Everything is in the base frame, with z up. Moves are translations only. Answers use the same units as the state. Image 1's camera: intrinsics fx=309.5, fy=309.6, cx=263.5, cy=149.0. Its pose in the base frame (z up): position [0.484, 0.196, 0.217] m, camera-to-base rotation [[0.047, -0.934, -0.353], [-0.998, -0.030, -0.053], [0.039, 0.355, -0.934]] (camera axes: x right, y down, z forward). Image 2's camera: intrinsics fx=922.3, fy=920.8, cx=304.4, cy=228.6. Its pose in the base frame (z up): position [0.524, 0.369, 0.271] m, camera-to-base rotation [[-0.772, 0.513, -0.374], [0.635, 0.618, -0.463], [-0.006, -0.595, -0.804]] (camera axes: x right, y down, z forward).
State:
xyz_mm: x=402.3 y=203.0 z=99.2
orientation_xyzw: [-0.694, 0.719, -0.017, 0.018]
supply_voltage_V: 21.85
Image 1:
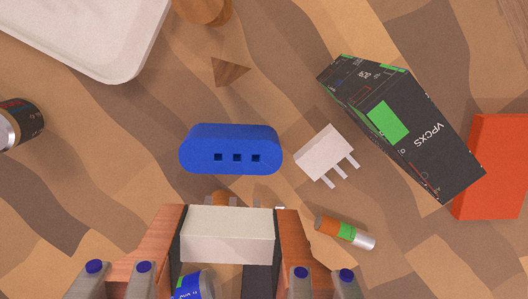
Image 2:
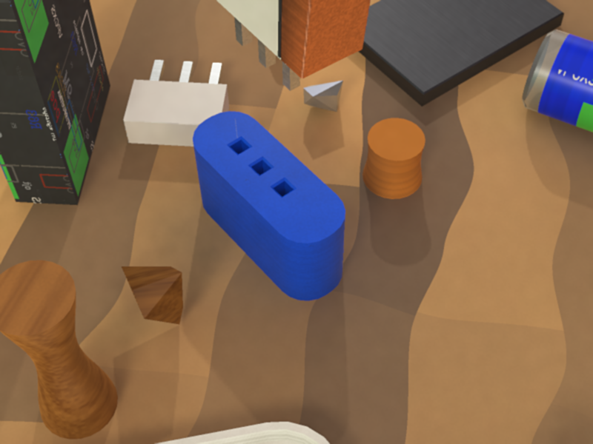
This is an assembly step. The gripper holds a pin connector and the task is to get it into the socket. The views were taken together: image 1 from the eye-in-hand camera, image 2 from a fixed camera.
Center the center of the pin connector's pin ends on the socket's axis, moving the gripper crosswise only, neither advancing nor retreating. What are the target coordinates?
x=407.2 y=203.0 z=99.2
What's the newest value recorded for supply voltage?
21.85 V
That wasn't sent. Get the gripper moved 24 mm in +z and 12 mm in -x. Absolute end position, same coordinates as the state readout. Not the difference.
x=390.3 y=203.0 z=123.2
